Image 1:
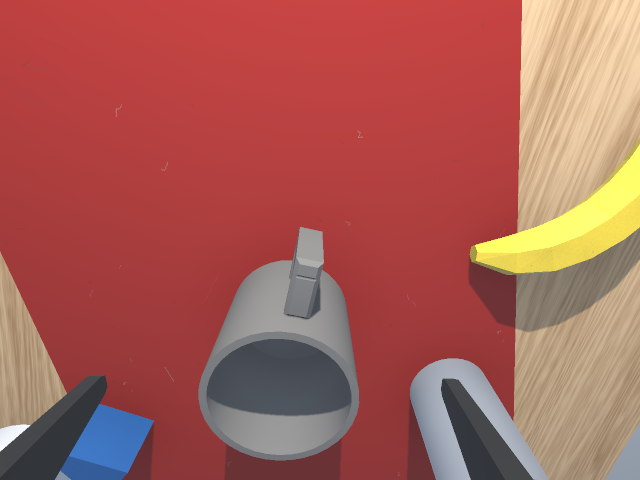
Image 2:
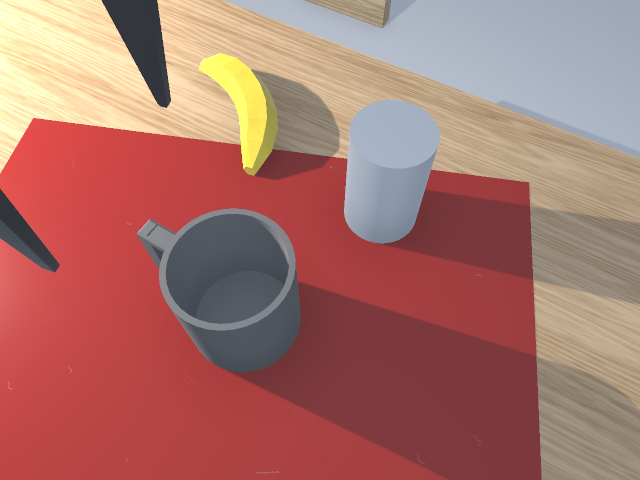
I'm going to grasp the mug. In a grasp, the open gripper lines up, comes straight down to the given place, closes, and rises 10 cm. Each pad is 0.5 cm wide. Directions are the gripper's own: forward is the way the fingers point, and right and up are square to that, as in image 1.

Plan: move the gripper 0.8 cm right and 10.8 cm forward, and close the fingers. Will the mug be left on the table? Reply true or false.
false

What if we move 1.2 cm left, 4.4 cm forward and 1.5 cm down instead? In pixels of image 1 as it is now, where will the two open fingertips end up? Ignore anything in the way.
(138, 334) and (372, 337)

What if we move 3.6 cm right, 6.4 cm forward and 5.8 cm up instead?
(260, 146) and (502, 150)

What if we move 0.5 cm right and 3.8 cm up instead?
(98, 253) and (479, 258)

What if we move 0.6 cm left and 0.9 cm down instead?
(90, 406) and (417, 408)

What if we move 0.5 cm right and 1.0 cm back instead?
(103, 408) and (471, 411)

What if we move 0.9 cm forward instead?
(122, 360) and (432, 363)
